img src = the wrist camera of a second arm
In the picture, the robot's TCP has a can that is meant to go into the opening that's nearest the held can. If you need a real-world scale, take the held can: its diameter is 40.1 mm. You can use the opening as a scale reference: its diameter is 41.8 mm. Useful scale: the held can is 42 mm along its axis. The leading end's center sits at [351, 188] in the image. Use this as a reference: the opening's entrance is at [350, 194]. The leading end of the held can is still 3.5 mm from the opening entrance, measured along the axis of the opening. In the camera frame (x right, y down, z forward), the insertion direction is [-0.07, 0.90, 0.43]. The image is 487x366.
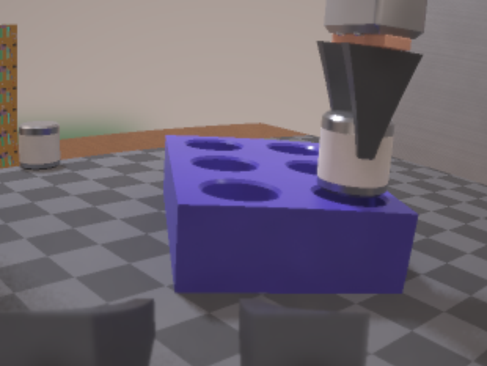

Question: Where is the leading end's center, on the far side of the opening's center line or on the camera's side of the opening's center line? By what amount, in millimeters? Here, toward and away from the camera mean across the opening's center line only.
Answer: Can't tell exactly from this view: somewhere between 8.0 mm to the camera's side and 7.0 mm to the far side. I'd look again from closer, or from another side.

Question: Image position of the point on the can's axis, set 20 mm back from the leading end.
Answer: [355, 154]

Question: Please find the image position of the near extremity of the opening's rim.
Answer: [348, 204]

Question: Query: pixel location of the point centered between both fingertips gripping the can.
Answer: [352, 150]

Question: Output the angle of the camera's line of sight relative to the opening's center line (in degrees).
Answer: 75.7°

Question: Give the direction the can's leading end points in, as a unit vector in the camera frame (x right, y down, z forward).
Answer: [-0.03, 0.90, 0.43]

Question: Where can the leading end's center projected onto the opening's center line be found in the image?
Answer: [351, 188]

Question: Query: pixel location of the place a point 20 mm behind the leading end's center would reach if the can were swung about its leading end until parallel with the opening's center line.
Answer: [356, 154]

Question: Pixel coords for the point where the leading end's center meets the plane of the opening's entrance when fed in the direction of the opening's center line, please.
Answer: [350, 194]

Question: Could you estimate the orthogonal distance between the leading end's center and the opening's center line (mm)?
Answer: 0.2 mm
